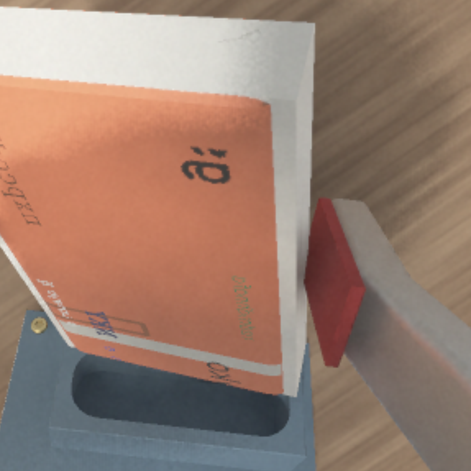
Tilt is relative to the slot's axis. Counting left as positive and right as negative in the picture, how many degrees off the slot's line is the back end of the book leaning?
15°

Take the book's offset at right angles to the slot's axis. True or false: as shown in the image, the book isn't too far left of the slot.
False

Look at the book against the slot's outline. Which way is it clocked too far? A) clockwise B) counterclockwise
A

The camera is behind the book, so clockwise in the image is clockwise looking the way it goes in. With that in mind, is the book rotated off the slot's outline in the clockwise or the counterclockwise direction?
It's rotated off in the clockwise direction.

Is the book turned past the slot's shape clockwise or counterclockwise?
clockwise

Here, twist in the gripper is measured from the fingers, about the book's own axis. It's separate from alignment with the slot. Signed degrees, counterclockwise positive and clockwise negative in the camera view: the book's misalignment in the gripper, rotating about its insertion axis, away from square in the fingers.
-12°
